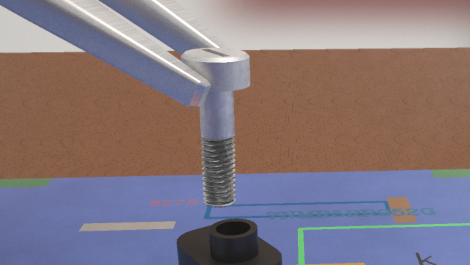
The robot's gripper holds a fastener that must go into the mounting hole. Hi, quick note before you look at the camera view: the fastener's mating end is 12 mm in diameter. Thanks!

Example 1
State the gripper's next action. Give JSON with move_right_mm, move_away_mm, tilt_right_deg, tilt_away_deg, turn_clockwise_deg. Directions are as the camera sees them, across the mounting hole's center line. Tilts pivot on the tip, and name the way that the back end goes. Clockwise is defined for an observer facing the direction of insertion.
{"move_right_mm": 4.3, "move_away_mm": -3.0, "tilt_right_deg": -2, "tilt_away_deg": 0, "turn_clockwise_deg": 0}
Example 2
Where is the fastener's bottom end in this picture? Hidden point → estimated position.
[219, 201]
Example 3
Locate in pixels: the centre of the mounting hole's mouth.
[233, 228]
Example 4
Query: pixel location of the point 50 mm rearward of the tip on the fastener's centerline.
[215, 64]
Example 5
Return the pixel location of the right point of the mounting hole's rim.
[250, 226]
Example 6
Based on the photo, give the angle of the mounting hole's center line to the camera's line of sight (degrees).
66 degrees
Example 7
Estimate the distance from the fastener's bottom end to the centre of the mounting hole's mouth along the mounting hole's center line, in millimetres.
9.5 mm
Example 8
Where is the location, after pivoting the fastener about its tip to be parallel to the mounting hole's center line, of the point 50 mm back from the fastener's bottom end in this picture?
[210, 64]
